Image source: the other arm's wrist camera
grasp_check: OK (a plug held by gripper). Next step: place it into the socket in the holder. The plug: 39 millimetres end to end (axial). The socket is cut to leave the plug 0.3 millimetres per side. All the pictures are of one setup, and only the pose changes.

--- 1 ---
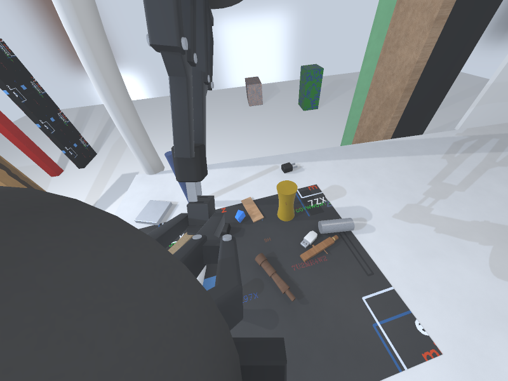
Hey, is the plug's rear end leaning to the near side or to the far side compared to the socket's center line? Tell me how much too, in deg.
near side, 4.8°

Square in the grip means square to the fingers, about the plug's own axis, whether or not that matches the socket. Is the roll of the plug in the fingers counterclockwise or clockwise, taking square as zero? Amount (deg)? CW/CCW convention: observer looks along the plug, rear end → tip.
0.0°

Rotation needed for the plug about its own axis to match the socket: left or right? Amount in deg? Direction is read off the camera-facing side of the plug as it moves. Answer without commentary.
left, 0.8°

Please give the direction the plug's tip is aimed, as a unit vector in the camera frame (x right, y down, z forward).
[0.00, 0.94, 0.33]

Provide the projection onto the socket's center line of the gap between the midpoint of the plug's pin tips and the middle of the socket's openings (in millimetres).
2.3 mm

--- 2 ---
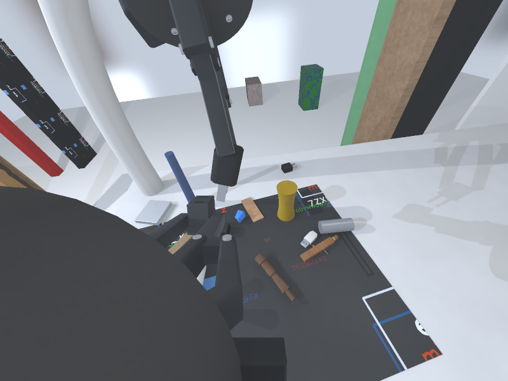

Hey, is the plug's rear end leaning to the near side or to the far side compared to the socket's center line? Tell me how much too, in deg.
near side, 17.9°

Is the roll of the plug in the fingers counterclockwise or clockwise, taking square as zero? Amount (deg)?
counterclockwise, 7.4°

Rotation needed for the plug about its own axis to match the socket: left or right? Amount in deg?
left, 0.3°

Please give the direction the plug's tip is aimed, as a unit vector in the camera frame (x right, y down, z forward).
[-0.24, 0.85, 0.48]

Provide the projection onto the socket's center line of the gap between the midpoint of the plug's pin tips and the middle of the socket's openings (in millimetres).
2.5 mm

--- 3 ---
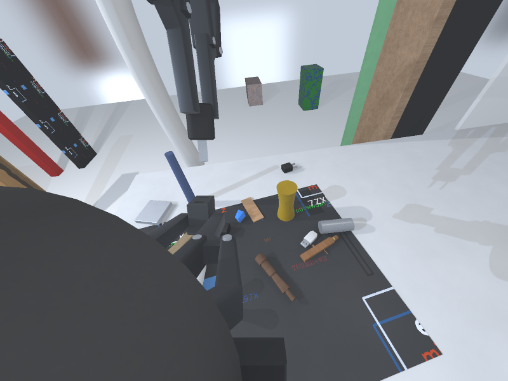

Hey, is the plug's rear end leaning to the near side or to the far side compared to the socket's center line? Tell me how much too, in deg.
0.0°

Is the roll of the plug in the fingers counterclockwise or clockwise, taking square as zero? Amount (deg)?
counterclockwise, 25.3°

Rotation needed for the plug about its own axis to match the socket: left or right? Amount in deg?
left, 14.1°

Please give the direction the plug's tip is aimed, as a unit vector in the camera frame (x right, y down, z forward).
[0.01, 0.97, 0.25]

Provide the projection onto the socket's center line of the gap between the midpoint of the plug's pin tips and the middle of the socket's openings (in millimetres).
29.2 mm

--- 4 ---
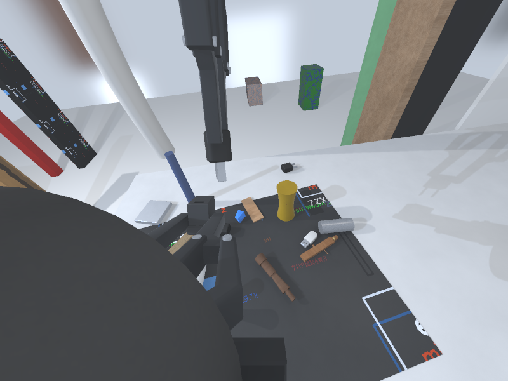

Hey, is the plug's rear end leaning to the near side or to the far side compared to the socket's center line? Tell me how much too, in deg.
far side, 0.8°

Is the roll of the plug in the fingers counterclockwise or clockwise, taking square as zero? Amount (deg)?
counterclockwise, 19.0°

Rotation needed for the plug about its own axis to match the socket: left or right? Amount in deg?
left, 18.7°

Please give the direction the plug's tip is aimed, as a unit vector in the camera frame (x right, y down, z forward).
[0.05, 0.97, 0.25]

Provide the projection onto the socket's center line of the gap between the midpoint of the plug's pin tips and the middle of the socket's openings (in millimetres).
12.7 mm
